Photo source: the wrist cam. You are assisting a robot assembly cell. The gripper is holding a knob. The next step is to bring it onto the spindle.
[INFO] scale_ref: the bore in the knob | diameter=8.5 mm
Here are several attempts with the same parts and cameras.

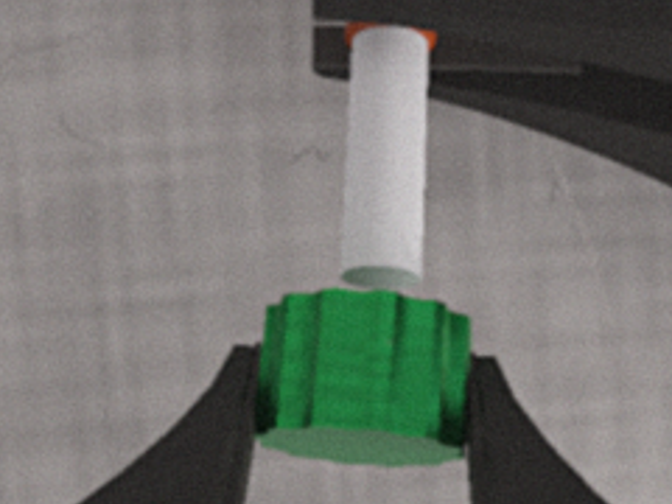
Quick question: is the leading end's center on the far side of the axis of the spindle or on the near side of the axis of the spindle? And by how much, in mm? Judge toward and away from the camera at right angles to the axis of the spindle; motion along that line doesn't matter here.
near side, 1.6 mm

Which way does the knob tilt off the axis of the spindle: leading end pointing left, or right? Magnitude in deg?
right, 2 degrees

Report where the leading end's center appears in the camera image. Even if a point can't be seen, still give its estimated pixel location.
(369, 319)

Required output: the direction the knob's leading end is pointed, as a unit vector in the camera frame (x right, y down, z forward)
[0.08, -0.97, 0.22]

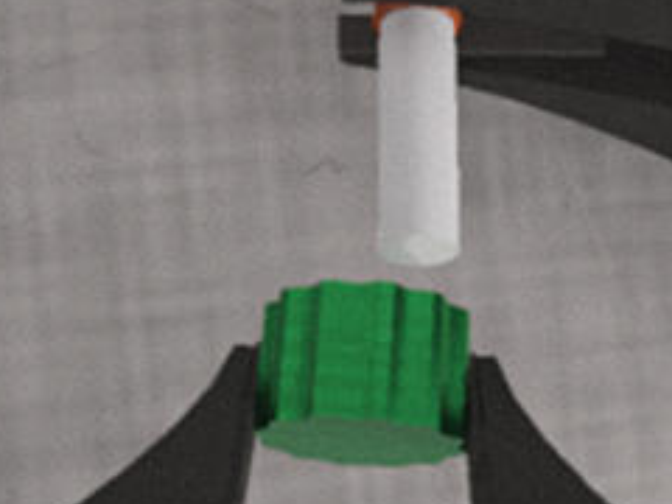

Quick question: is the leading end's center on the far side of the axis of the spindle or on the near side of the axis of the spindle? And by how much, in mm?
near side, 0.4 mm

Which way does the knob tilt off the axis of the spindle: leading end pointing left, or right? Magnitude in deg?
right, 3 degrees

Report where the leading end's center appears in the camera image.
(368, 316)

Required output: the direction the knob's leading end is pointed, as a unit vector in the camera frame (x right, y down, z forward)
[0.07, -0.96, 0.28]

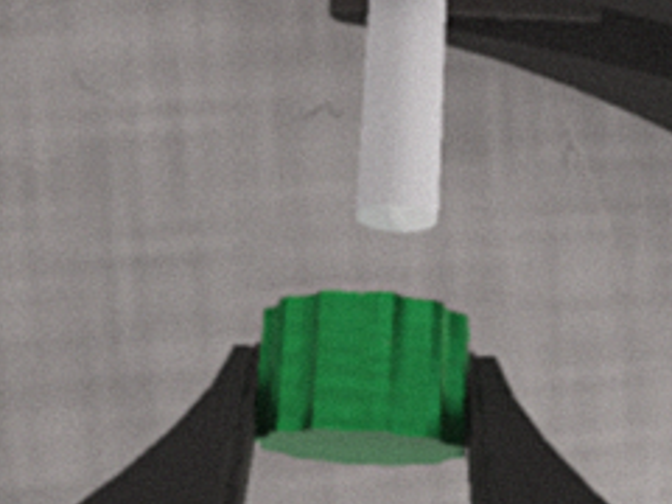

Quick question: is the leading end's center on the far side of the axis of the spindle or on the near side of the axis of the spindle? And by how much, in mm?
far side, 1.1 mm

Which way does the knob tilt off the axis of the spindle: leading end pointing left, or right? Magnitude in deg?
0 degrees

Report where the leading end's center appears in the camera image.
(367, 319)

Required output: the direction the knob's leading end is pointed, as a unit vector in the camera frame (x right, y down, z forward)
[0.06, -0.97, 0.22]

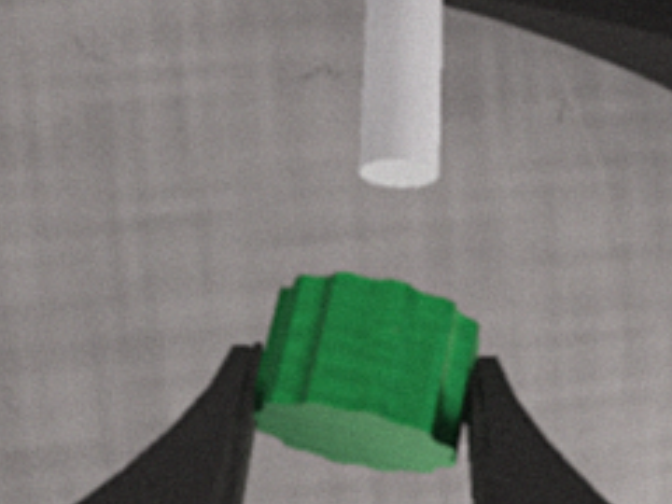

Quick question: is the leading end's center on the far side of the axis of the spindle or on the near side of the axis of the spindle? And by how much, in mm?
near side, 1.1 mm

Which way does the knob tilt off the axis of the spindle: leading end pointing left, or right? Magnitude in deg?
right, 10 degrees

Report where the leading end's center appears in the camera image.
(379, 316)

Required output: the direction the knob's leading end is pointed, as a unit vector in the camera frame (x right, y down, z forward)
[0.21, -0.93, 0.30]

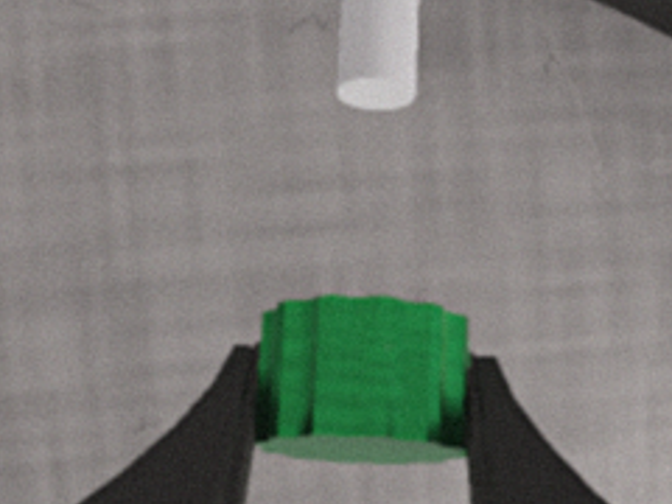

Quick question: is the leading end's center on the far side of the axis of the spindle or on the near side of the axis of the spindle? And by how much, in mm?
0.0 mm

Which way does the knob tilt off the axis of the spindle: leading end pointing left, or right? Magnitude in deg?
0 degrees

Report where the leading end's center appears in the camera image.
(366, 321)

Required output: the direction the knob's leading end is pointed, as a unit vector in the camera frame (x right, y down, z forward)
[0.05, -0.98, 0.19]
